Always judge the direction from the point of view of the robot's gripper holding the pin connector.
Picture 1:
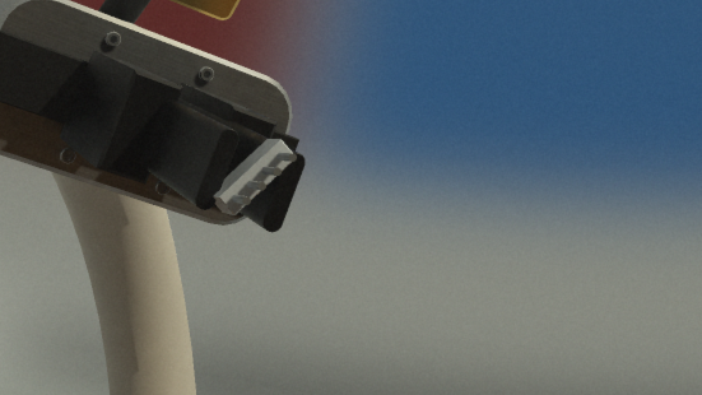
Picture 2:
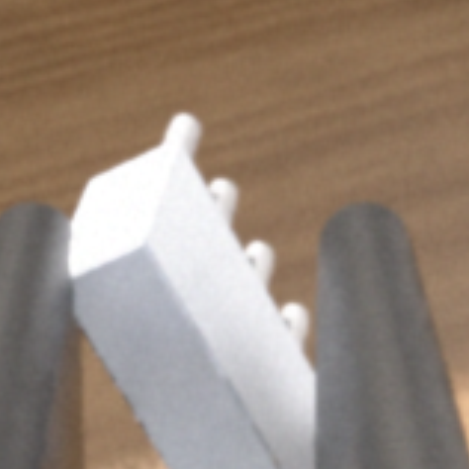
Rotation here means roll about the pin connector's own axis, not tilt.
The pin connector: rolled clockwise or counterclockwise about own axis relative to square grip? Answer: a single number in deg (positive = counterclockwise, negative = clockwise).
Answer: 29
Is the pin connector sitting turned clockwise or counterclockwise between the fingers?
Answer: Counterclockwise
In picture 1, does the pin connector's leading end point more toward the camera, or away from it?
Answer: Toward
